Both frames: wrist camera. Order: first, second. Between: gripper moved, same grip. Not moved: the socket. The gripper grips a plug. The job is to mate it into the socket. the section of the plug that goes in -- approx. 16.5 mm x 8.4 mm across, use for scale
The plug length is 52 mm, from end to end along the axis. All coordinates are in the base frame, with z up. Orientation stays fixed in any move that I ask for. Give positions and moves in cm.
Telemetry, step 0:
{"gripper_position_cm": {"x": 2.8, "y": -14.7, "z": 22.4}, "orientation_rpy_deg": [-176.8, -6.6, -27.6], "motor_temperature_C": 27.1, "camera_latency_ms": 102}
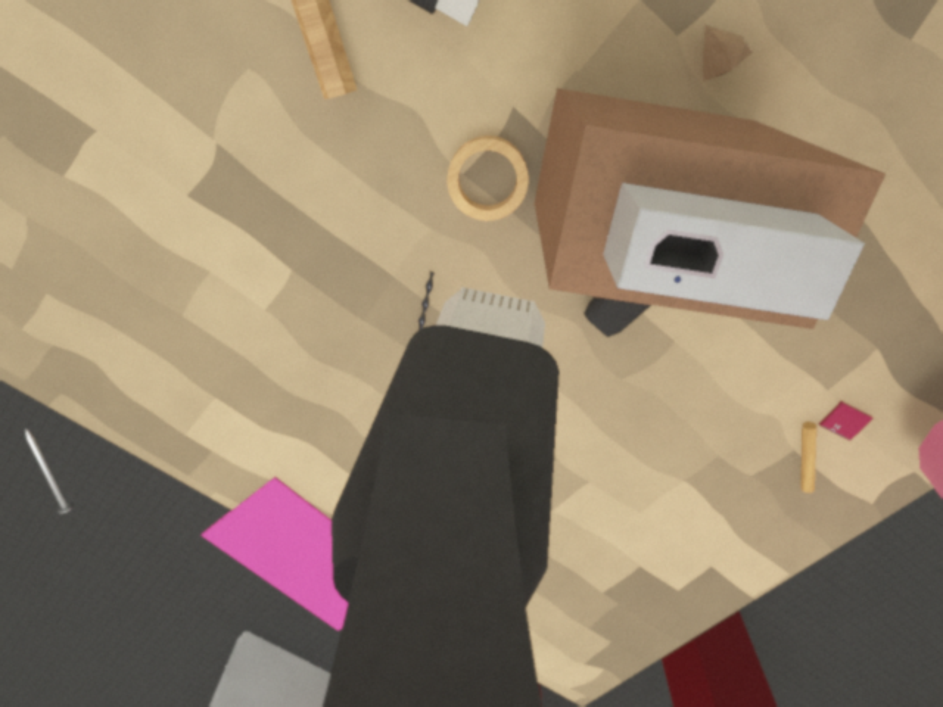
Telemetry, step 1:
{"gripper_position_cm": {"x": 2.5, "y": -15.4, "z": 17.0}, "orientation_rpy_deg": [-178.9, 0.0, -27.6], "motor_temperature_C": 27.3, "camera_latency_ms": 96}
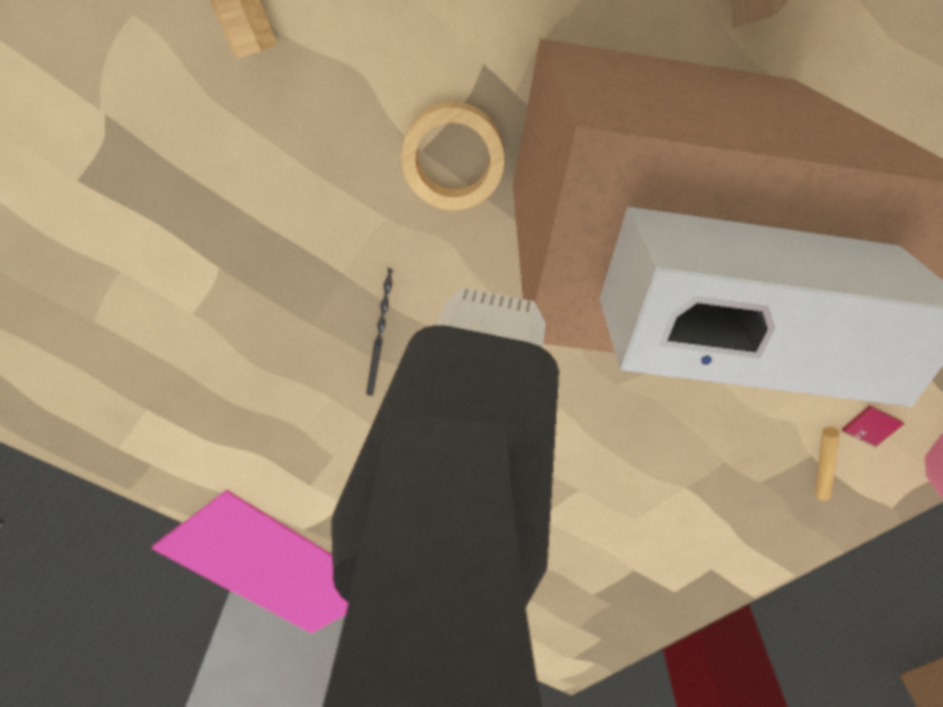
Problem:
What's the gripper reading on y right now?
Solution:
-15.4
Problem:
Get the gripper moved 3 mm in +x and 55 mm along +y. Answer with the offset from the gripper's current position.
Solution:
{"x": 0.3, "y": 5.5, "z": 0.0}
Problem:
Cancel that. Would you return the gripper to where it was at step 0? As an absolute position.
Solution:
{"x": 2.8, "y": -14.7, "z": 22.4}
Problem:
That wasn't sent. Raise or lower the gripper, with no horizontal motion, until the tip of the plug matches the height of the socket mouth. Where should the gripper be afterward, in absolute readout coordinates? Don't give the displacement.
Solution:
{"x": 2.5, "y": -15.4, "z": 16.4}
